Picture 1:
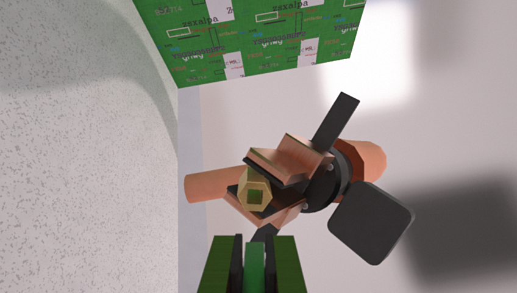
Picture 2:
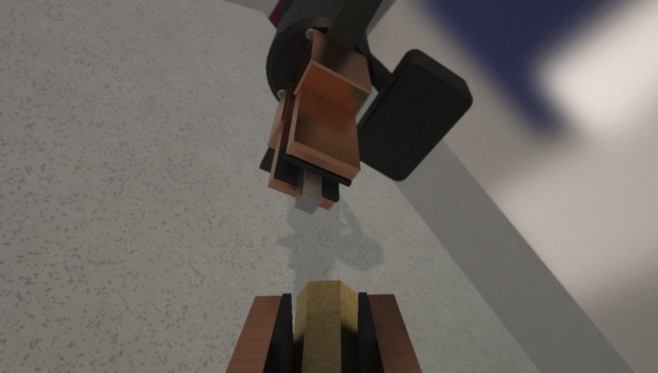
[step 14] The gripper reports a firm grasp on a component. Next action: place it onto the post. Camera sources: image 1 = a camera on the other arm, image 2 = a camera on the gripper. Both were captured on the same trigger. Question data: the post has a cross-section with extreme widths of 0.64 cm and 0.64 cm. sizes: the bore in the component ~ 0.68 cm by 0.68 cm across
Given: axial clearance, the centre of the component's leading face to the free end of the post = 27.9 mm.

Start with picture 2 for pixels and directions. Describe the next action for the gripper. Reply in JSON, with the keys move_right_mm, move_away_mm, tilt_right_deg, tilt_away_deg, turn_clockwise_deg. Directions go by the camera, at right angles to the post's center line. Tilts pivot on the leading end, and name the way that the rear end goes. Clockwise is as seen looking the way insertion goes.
{"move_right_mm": -6.3, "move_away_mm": -3.4, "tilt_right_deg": 1, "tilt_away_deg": -2, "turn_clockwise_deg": 4}
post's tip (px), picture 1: (254, 250)
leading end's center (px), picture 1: (254, 196)
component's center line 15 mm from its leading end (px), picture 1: (254, 184)
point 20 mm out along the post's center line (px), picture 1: (255, 221)
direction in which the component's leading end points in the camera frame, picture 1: [0.03, 0.21, -0.98]
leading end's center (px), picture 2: (327, 294)
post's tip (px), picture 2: (307, 204)
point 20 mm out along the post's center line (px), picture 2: (303, 259)
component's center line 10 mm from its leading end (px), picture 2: (326, 334)
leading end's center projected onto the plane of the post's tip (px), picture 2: (328, 213)
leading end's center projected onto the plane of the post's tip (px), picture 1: (253, 230)
